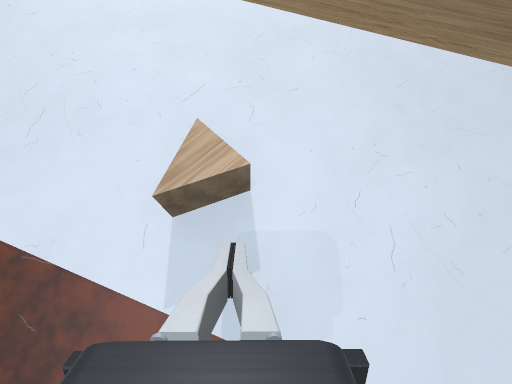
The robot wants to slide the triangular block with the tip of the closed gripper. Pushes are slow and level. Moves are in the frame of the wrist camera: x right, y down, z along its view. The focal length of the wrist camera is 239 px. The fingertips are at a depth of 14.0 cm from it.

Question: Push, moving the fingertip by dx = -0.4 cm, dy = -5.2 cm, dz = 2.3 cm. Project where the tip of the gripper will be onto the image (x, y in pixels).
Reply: (230, 170)

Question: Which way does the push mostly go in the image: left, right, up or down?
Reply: up

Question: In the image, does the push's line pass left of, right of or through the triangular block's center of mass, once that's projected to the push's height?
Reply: Right of it

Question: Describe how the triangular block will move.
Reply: It slides, and turns counterclockwise by about 45° (seen from above).

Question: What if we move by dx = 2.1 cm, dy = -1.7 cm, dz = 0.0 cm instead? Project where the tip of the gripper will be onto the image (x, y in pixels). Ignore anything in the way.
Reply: (269, 226)

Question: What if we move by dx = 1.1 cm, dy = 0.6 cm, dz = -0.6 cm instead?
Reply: (252, 270)
